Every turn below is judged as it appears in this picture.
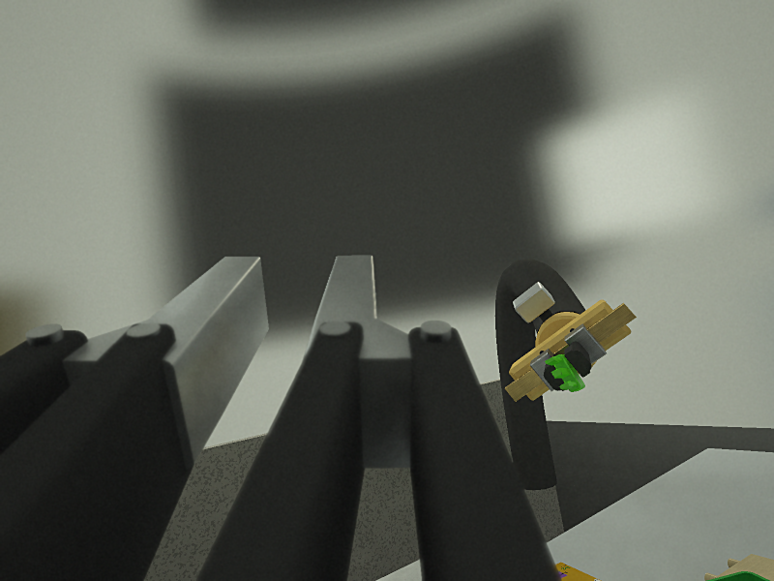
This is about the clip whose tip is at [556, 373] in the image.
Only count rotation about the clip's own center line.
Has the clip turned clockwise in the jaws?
yes

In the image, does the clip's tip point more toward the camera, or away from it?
toward

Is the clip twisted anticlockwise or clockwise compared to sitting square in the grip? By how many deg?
clockwise, 6.9 degrees
